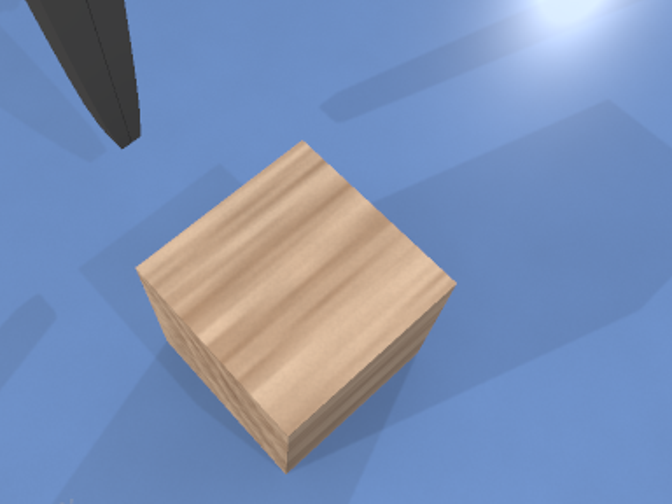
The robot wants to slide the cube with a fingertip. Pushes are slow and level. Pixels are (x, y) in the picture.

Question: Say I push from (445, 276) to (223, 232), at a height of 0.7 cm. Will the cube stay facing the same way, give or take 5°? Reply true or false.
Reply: false

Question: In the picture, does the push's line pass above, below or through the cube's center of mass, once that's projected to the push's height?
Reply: Above it

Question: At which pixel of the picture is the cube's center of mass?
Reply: (293, 315)

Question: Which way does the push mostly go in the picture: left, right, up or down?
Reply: left
